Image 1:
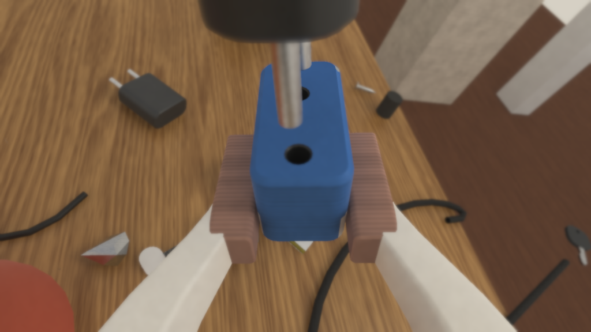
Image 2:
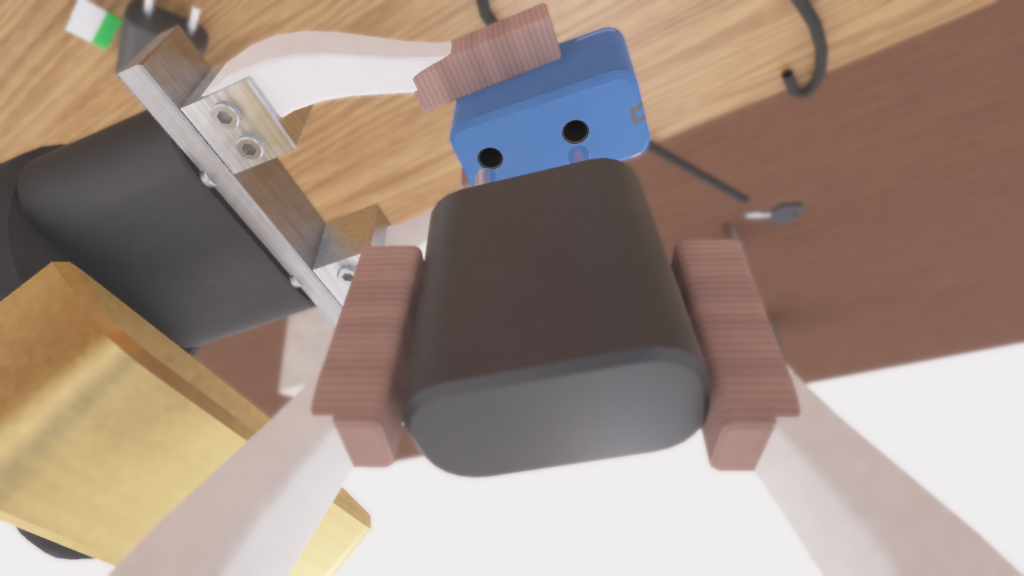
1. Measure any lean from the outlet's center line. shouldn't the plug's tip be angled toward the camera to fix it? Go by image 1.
no
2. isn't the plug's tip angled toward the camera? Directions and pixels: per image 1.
yes
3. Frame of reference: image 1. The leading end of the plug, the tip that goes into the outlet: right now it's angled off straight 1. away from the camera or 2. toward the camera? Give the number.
2
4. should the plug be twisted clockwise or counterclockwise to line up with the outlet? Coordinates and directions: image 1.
counterclockwise
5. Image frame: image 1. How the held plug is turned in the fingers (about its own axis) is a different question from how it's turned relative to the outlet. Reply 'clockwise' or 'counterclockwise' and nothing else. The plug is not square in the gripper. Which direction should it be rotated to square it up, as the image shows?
clockwise
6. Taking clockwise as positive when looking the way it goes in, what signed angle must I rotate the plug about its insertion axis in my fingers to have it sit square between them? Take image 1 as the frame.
11.3°
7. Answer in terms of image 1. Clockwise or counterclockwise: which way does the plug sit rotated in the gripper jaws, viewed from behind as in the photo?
Counterclockwise
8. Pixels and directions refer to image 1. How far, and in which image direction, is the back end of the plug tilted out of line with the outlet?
1.8° to the left
